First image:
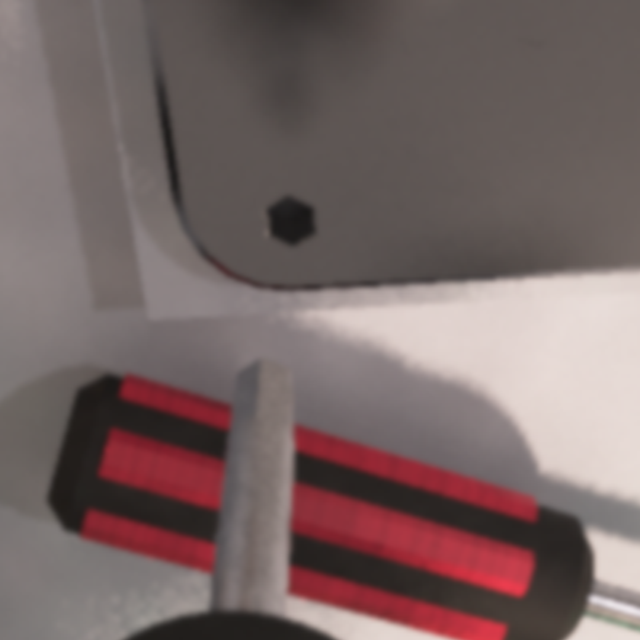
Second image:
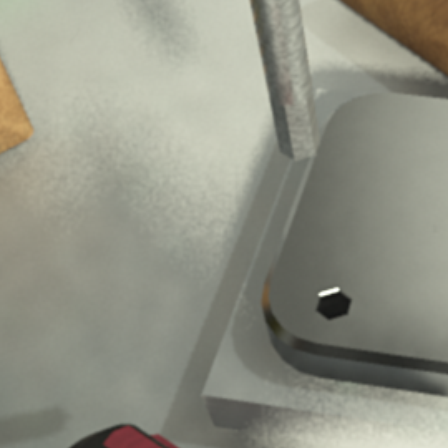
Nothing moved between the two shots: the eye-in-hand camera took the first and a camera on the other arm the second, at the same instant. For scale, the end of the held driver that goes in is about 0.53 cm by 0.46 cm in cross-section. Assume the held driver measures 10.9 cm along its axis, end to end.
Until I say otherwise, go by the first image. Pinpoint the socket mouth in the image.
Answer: (290, 222)
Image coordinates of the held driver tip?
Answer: (265, 382)
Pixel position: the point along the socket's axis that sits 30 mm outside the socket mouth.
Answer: (281, 362)
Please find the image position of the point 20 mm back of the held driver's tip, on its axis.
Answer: (254, 516)
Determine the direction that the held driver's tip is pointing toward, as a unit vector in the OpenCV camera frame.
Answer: [-0.04, -0.62, 0.78]
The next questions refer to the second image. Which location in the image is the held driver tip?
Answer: (300, 147)
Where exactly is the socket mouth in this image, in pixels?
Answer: (333, 304)
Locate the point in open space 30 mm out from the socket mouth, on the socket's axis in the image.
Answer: (311, 173)
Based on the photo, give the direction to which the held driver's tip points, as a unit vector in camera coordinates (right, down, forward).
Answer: [0.00, 0.65, 0.76]
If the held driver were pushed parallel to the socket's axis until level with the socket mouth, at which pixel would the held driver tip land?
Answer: (327, 300)
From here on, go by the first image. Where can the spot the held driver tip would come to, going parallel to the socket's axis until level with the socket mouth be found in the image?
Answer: (279, 218)
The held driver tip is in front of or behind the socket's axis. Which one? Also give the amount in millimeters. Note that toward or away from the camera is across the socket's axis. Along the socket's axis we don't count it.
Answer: 0 mm
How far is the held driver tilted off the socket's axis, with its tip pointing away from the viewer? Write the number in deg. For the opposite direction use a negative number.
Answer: 0
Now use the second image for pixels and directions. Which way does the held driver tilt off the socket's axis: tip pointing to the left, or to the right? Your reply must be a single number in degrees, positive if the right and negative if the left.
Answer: 0
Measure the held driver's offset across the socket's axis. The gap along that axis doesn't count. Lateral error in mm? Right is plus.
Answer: -1 mm
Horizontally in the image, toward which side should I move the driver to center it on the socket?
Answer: The right.
